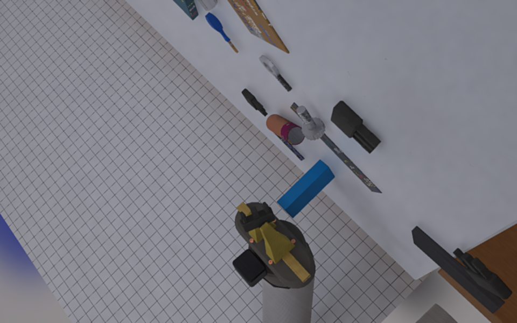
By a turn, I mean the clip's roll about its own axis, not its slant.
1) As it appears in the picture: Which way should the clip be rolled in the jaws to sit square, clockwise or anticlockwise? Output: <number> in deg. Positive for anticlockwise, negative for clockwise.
19

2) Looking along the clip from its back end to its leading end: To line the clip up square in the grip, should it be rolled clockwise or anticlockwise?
clockwise

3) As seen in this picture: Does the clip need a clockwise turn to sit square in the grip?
no

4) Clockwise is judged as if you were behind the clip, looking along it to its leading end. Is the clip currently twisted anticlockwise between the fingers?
yes
